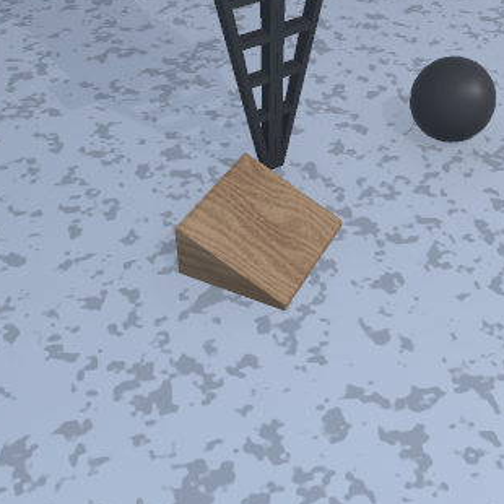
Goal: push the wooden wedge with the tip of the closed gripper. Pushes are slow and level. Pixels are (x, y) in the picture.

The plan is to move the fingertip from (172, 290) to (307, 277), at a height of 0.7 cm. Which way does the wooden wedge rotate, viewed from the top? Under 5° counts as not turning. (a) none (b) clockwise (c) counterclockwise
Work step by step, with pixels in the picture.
In the picture, it goes mostly right.
The center of mass is at (250, 229).
The push's line passes below the center of mass.
Pushing right, below the center of mass, turns it counterclockwise.
Answer: c
